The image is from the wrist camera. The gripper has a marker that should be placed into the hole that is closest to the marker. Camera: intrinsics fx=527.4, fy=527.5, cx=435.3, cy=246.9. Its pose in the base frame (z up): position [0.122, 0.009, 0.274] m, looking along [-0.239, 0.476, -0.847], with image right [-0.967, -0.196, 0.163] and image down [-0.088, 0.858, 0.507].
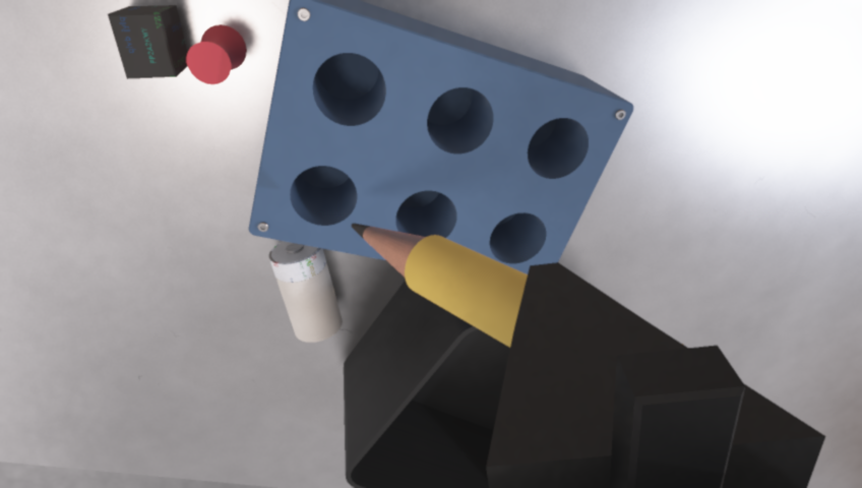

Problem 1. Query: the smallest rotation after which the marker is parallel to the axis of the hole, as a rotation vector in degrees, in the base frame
[-11, 30, 0]
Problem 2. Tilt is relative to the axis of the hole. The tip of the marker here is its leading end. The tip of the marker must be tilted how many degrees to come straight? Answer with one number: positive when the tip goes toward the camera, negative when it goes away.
+9°
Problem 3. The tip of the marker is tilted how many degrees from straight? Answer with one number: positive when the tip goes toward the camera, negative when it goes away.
-9°
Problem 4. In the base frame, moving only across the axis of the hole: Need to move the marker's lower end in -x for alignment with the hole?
No
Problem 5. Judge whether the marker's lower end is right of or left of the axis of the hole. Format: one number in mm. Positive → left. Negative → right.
-11
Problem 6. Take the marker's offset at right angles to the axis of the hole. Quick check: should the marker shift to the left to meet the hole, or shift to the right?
It should shift to the left.
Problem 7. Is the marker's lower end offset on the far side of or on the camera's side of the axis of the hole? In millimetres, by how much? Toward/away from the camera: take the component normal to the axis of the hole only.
0 mm
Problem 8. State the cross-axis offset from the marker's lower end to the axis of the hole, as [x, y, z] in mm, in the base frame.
[10.8, 1.0, 0.0]
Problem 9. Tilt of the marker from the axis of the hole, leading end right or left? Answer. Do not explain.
Left
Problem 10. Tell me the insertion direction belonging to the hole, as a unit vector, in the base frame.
[0.00, 0.00, -1.00]
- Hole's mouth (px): (324, 196)
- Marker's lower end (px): (353, 225)
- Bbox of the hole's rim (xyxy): [290, 165, 357, 225]
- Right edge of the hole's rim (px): (357, 196)
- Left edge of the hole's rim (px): (290, 196)
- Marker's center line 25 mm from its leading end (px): (394, 246)
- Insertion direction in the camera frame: [-0.16, -0.51, 0.85]
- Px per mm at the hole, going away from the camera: 2.3
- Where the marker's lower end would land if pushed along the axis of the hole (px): (351, 197)
